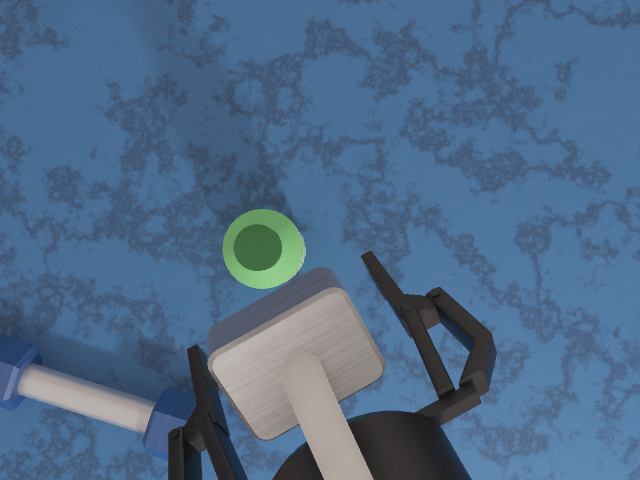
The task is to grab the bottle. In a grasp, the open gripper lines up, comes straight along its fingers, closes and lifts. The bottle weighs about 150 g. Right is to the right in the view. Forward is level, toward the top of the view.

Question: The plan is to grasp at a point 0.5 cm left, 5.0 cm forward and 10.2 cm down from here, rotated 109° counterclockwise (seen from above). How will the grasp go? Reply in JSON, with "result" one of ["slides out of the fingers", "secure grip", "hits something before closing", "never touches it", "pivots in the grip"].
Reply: {"result": "slides out of the fingers"}
